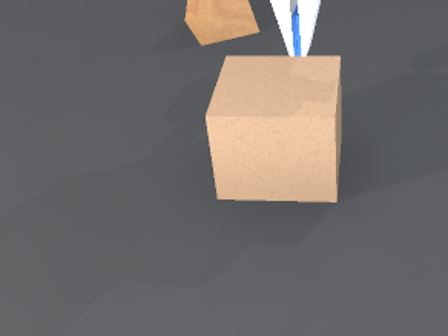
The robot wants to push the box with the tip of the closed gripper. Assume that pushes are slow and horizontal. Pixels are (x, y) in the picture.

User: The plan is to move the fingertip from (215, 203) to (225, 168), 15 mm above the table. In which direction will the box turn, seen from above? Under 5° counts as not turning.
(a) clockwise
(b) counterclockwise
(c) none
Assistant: a
